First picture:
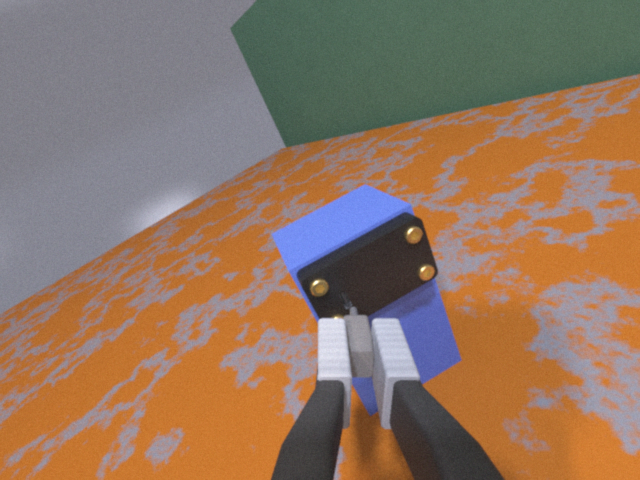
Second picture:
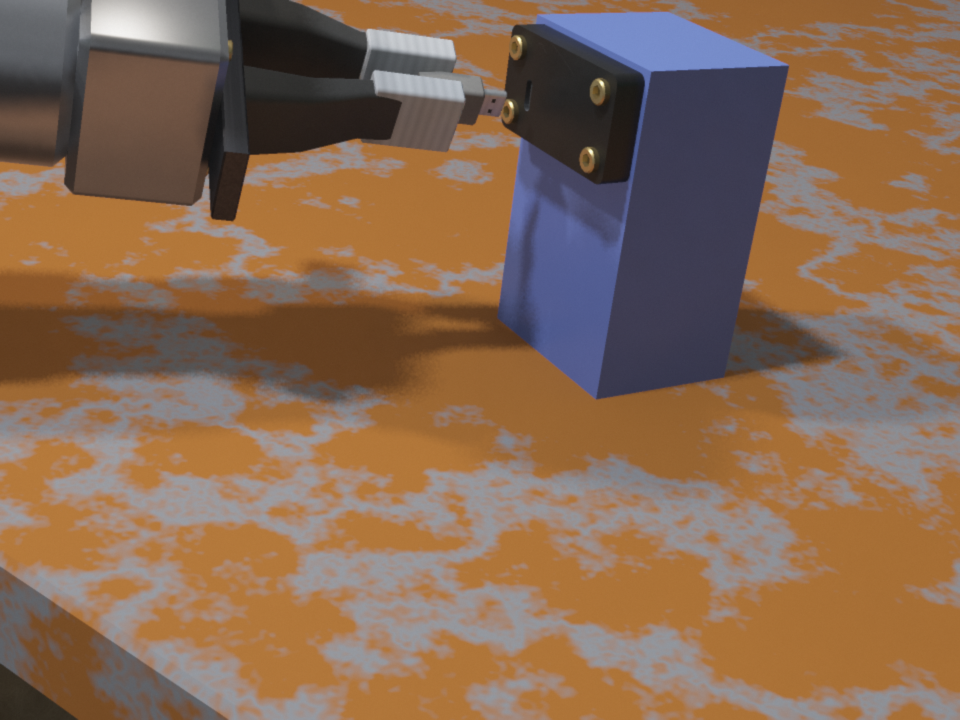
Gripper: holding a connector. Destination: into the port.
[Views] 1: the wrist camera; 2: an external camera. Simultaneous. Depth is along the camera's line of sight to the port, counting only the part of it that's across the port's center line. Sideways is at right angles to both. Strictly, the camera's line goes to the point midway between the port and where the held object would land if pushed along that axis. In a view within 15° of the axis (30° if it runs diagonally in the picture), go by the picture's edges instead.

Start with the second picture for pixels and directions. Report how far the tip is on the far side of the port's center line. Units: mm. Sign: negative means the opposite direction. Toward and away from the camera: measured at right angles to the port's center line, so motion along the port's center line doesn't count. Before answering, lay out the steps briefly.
The second picture: tip at [502, 104], port at [528, 95]
The first picture: tip at [353, 316], port at [345, 300]
Let g be the gap along the axis, d the offset away from the second picture's camera, and s the offset downward in the second picture
s ≈ 2.1 mm
In the second picture it looks 7.0 mm out along the axis: 0.85 g + 0.53 d = 7.0
In the first picture it looks -1.2 mm across the axis (right is positive): -0.98 d + 0.2 s = -1.2
Solving: g = 7.2 mm, d = 1.7 mm
Answer: 1.7

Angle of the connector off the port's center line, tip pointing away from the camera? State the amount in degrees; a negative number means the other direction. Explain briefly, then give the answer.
Tip at [502, 104]
10 mm back along its center line: [467, 99]
If it were straight, that would be at [470, 106]
The difference has a component of 4.1 px further from the camera
At about 1.86 px/mm, that's 4.1 / 1.86 = 2.2 mm
Its tail end leans asin(2.2 / 10) = 13° that way, so its tip points nearer to the camera
Answer: -13

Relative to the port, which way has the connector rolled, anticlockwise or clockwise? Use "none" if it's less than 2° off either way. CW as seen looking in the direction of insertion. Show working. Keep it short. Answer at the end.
Across its tip, its midline runs from [498, 115] to [507, 92]
Matched to the port, that would run from [499, 119] to [505, 89]
So it's rolled about 24° clockwise
Answer: clockwise

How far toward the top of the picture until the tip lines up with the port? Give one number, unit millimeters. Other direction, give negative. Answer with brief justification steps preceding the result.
Tip at [502, 104], port at [528, 95]
Gap along the axis ≈ 7.2 mm
Pushed straight in, it lands at [525, 103]
Its miss has a component of 7.8 px toward the bottom of the picture
Scale that way ≈ 3.74 px/mm
Offset = 7.8 / 3.74 = 2.1 mm
Answer: 2.1
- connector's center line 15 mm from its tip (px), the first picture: [357, 343]
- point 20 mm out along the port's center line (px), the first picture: [367, 330]
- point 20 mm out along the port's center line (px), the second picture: [464, 98]
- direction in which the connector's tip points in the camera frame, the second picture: [0.95, 0.07, 0.30]
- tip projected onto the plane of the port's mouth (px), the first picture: [346, 306]

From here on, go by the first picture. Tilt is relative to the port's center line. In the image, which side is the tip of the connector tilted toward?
Right

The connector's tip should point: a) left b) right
a
